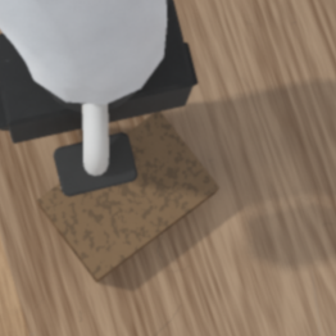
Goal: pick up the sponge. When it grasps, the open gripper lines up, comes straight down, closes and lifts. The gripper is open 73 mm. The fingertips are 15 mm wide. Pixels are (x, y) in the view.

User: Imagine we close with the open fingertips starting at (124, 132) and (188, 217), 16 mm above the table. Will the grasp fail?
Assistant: No
